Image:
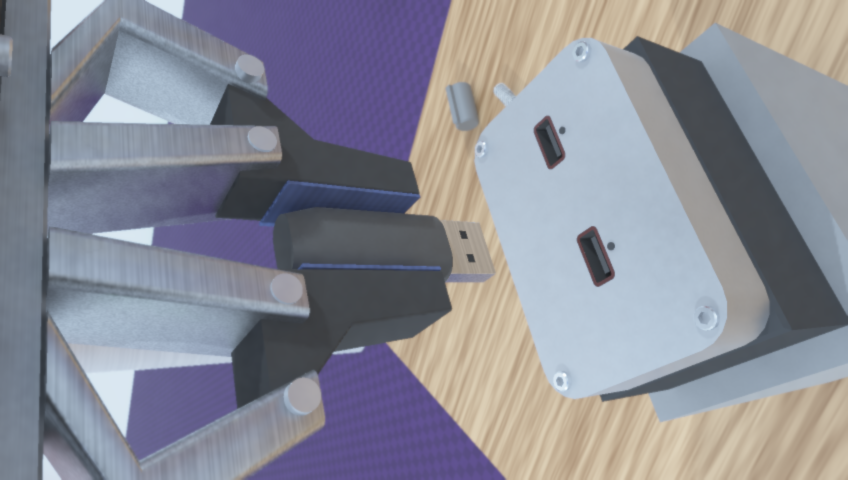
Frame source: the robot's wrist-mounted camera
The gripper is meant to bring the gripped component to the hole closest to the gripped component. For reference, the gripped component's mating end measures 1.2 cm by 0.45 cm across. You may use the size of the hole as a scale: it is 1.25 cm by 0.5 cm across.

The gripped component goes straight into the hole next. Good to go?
Yes. It's lined up and straight, so guide it straight in.

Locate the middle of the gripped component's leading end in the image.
(481, 252)

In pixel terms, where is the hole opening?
(595, 256)

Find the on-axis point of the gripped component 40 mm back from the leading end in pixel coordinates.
(304, 246)

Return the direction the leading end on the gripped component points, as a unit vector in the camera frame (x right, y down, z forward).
[0.81, 0.03, 0.58]

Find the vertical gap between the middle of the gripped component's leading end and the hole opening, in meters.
0.037 m

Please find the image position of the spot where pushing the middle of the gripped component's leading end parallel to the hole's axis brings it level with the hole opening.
(595, 256)
